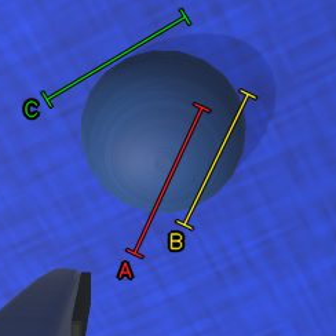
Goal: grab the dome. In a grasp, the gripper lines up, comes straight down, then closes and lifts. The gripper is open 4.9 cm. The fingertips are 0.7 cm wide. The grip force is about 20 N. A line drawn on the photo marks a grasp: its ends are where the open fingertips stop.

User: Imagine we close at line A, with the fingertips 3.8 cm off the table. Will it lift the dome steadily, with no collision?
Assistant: No.
